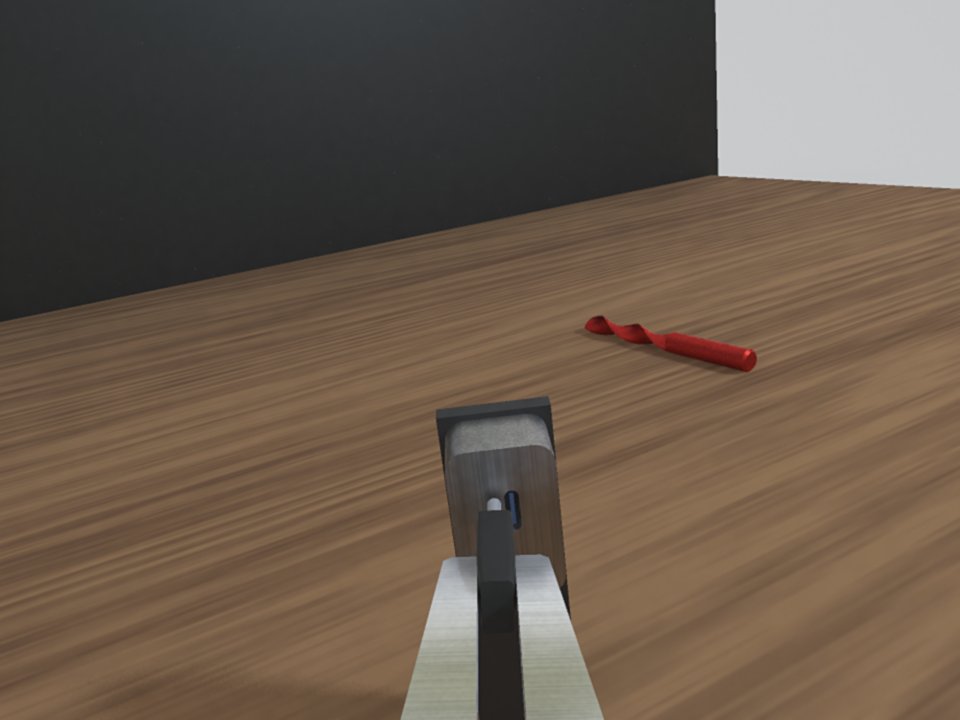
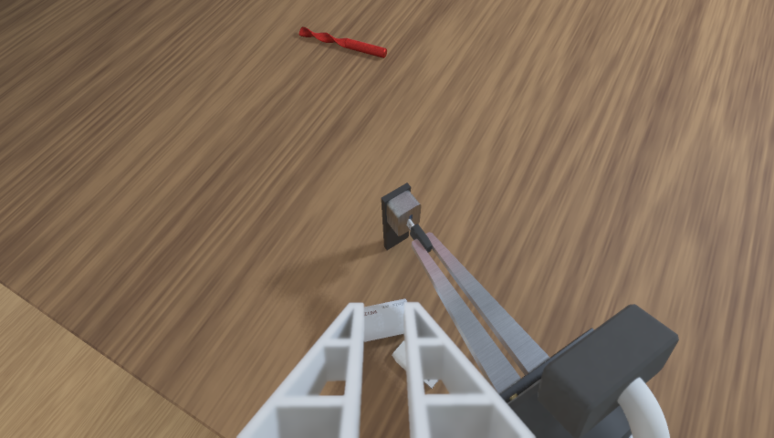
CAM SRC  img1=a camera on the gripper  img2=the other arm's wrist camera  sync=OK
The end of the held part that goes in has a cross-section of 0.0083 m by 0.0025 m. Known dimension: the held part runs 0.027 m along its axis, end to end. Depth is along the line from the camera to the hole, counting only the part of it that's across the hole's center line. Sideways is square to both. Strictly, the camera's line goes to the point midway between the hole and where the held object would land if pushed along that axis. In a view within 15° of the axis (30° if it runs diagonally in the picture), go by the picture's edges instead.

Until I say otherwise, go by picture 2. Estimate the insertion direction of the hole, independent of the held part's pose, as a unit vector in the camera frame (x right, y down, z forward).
[-0.56, -0.72, 0.42]

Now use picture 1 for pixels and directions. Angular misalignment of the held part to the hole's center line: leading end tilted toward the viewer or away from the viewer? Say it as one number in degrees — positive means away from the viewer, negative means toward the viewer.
-1

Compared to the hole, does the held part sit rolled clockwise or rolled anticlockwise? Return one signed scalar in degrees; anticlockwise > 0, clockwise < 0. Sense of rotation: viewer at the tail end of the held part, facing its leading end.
-5

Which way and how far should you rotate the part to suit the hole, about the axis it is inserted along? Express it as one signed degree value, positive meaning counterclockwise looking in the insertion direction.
+5°

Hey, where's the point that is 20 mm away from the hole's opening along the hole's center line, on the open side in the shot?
[521, 571]

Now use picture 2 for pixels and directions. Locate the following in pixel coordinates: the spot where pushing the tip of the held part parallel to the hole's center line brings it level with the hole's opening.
[406, 220]

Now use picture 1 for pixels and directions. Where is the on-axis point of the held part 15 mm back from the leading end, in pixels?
[496, 563]

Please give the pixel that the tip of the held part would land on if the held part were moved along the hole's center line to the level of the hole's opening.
[494, 512]

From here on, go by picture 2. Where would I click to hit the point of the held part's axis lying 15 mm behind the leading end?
[419, 237]

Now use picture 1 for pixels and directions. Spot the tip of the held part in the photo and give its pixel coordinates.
[494, 517]

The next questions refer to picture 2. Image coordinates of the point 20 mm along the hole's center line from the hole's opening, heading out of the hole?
[427, 237]

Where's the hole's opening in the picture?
[410, 217]

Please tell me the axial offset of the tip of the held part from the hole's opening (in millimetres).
1.8

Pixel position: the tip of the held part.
[408, 221]

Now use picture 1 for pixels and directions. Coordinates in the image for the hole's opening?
[513, 510]

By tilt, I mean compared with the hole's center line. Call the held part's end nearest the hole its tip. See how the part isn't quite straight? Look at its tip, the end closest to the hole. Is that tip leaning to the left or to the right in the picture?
Right

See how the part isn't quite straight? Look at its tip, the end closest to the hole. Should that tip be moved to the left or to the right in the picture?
Left

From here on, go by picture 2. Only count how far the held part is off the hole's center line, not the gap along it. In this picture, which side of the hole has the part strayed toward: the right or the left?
It has strayed toward the left.
